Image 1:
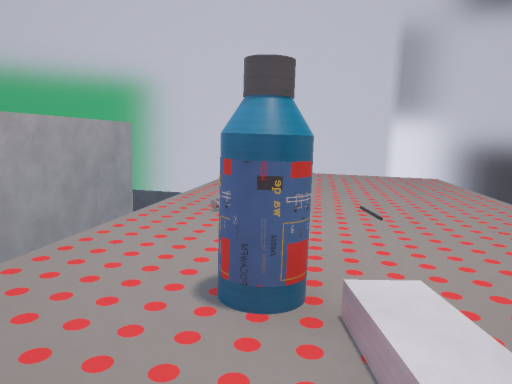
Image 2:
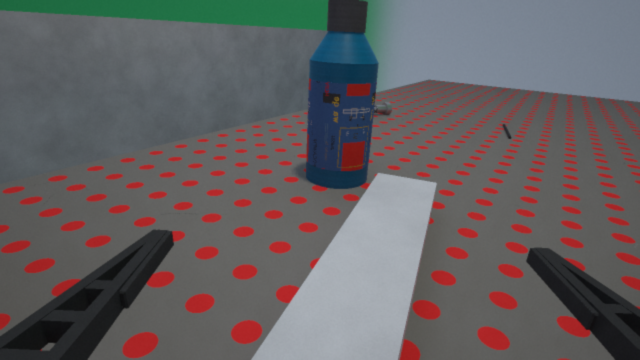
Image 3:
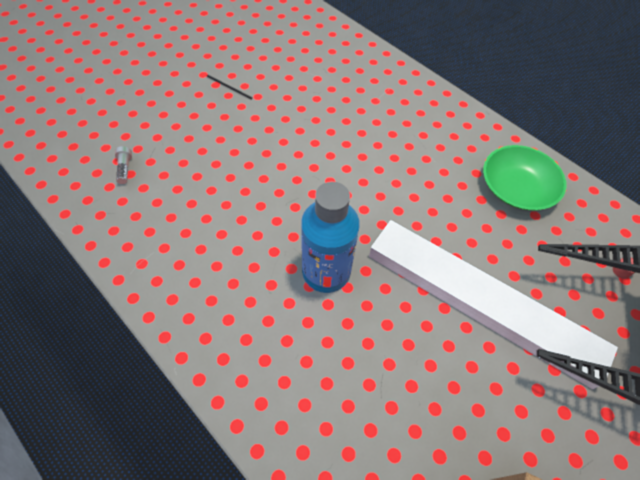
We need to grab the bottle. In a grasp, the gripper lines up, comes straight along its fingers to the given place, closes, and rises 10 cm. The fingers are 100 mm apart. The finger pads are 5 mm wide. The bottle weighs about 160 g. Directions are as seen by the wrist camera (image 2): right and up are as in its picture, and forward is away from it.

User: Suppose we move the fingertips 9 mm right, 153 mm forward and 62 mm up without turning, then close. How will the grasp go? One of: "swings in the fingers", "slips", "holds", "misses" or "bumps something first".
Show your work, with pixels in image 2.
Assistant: Open fingertips: (275, 115) and (415, 122)
Their height above the table: 56 mm
Way in: clear.
Between the pads: nothing. They close 4 mm short of it.
Answer: misses

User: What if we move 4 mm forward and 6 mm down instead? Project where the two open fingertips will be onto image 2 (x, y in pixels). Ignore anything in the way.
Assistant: (179, 255) and (519, 271)

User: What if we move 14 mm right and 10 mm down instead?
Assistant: (224, 271) and (578, 288)
